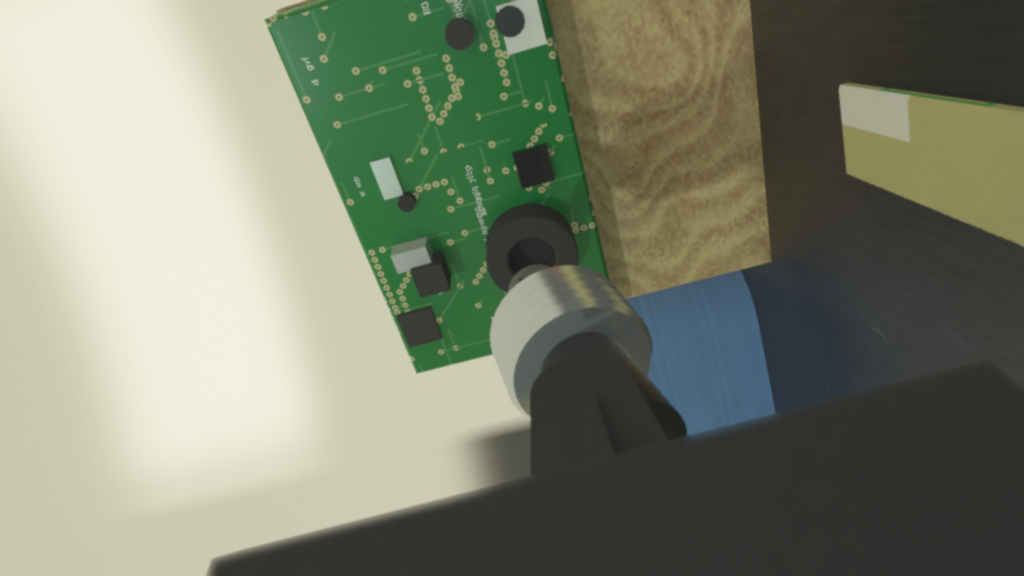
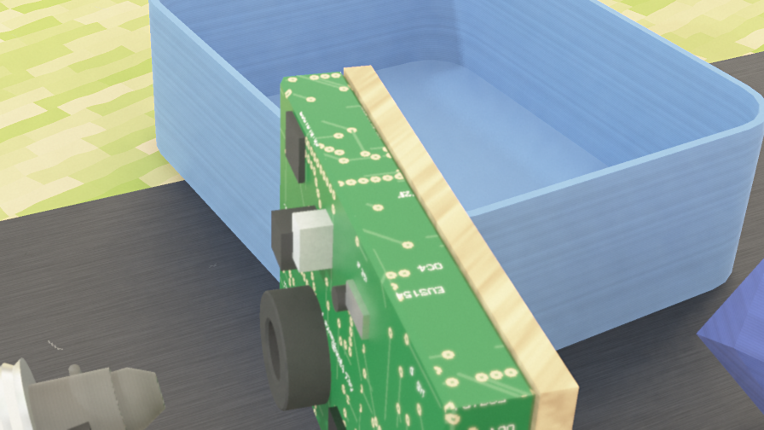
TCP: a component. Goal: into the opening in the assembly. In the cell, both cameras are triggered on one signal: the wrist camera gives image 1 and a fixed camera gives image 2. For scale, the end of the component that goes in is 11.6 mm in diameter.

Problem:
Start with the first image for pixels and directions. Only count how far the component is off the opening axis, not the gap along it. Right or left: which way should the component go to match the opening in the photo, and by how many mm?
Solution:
Right, 1 mm

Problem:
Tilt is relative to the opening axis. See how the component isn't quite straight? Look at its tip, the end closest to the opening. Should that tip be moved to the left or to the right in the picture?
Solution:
Right

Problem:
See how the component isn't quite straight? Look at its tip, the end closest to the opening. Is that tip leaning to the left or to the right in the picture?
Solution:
Left

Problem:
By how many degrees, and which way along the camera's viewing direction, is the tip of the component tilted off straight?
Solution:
2° away from the camera

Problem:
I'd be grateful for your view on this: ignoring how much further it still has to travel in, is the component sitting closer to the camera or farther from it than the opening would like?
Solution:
closer
